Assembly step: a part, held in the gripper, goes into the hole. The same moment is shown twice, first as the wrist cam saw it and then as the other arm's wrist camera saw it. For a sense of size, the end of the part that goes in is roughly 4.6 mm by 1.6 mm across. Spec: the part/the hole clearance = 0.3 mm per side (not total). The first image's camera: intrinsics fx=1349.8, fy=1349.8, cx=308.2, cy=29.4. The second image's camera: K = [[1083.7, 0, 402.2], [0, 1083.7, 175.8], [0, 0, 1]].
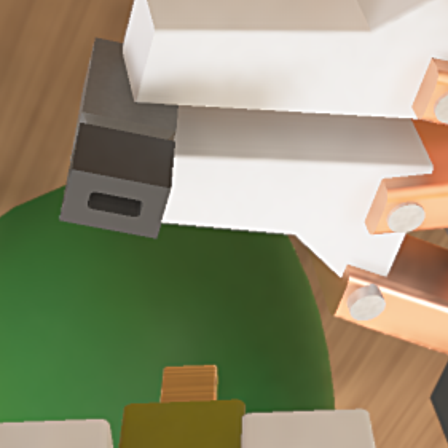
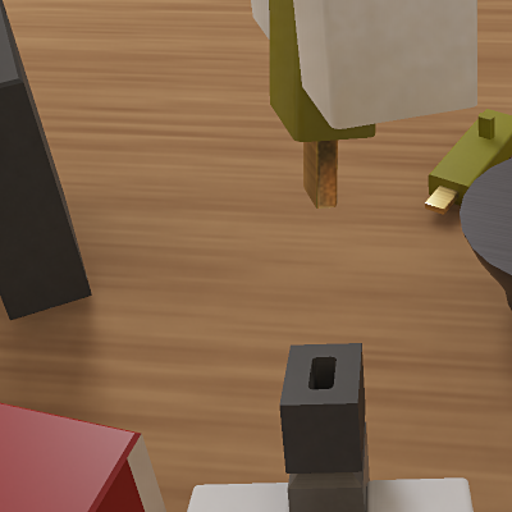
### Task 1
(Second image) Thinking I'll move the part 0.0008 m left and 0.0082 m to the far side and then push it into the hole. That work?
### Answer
No. Swing the part's back end 4 degrees left, pivoting on its leading end. Roll it 18 degrees clockwise, as seen from its back end. Then make that move, and push it straight in.
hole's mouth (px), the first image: (115, 204)
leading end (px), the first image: (190, 372)
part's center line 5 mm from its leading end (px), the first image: (187, 416)
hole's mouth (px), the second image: (322, 372)
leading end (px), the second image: (319, 196)
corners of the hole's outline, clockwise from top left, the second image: (312, 357), (336, 356), (333, 389), (307, 389)
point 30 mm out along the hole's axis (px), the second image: (298, 52)
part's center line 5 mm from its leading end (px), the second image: (320, 134)
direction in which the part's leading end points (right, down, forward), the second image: [-0.04, 0.93, 0.36]
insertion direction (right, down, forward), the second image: [0.03, 0.92, 0.39]
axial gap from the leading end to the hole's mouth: 0.0210 m
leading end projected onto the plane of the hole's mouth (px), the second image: (335, 426)
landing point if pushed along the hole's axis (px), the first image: (199, 207)
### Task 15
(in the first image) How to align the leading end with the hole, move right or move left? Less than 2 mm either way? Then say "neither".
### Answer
left
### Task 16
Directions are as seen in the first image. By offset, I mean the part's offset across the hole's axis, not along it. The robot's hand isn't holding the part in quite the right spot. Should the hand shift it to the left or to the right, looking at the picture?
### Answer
It should shift it to the left.
